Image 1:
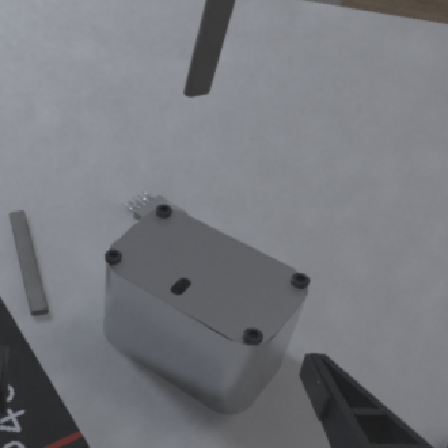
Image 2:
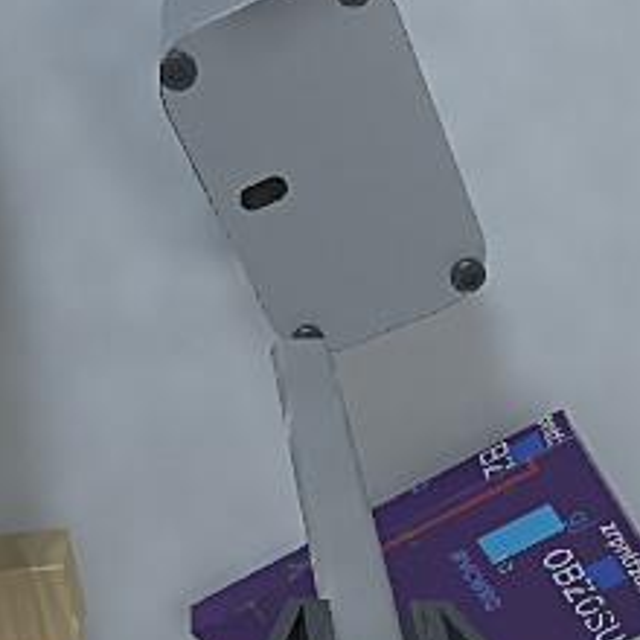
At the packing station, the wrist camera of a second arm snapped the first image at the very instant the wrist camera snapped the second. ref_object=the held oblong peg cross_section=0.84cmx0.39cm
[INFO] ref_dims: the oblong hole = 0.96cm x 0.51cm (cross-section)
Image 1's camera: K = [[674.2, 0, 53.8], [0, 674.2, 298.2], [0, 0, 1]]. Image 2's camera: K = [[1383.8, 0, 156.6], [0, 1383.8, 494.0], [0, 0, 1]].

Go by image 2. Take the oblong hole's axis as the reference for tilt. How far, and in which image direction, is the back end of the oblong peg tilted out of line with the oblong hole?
2° to the right

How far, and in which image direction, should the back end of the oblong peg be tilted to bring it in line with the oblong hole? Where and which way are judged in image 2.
2° to the left

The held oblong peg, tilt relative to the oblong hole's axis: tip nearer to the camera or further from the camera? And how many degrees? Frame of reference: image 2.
6° nearer

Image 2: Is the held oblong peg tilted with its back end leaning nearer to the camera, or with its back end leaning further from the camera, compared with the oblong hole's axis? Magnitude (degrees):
6° further

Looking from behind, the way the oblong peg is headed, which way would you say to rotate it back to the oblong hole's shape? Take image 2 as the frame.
Counterclockwise.

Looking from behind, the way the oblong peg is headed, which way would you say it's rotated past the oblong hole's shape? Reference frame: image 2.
Clockwise.

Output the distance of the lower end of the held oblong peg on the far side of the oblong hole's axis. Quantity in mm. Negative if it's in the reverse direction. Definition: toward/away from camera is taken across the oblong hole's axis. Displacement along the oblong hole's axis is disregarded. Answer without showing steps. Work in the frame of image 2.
-8.3

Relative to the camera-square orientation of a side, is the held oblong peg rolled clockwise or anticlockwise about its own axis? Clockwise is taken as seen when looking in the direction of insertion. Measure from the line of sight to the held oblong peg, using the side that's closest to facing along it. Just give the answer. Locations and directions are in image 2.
Clockwise
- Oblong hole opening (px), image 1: [180, 286]
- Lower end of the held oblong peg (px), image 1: [196, 91]
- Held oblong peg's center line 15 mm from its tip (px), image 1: [208, 46]
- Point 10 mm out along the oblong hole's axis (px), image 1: [183, 267]
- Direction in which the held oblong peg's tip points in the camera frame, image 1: [-0.05, 0.60, 0.80]
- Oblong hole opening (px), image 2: [263, 193]
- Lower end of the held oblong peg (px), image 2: [300, 350]
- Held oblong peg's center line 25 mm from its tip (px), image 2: [325, 461]
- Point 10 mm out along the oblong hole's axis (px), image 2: [266, 214]
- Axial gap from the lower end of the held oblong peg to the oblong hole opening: 76.9 mm
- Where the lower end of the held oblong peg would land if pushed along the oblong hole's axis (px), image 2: [270, 150]
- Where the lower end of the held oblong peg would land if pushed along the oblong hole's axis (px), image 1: [171, 270]
